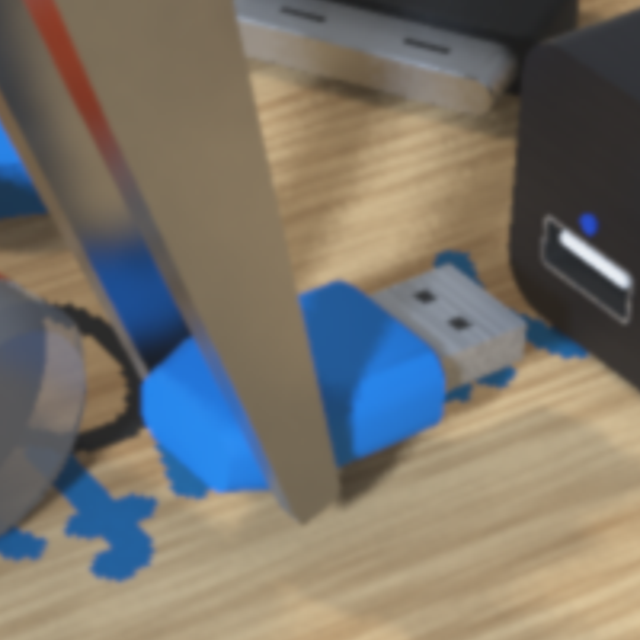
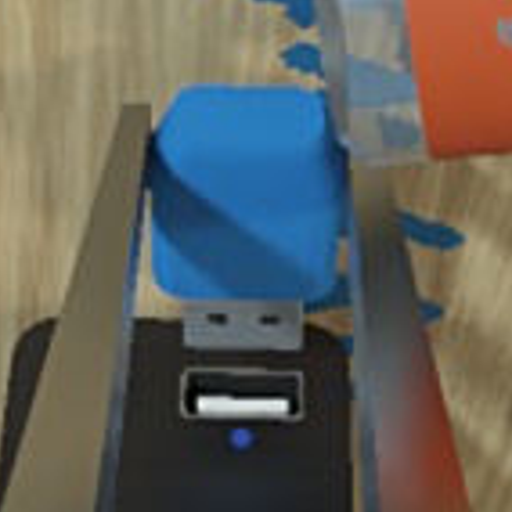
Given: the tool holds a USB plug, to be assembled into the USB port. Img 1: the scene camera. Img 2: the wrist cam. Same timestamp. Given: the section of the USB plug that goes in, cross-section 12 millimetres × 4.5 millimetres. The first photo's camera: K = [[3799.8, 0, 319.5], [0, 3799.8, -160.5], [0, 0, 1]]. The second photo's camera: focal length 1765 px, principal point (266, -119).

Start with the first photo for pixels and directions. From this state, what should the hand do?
It's lined up and straight, so push it straight in.
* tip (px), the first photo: (486, 310)
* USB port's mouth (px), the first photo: (586, 269)
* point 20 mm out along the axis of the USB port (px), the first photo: (427, 333)
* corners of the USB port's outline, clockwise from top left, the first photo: (547, 217), (630, 278), (626, 322), (543, 260)
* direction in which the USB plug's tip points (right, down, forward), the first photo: [0.80, -0.25, 0.55]
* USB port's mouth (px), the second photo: (242, 393)
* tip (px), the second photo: (243, 330)
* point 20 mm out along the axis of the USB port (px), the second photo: (245, 291)
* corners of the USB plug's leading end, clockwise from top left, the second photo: (186, 310), (300, 312), (300, 350), (184, 348)
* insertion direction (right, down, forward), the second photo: [-0.02, 0.72, 0.69]
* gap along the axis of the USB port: 12.8 mm
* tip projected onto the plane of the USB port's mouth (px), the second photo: (241, 394)
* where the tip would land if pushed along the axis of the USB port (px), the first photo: (587, 269)
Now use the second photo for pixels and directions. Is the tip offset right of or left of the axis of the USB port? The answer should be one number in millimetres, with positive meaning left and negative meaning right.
+0.1
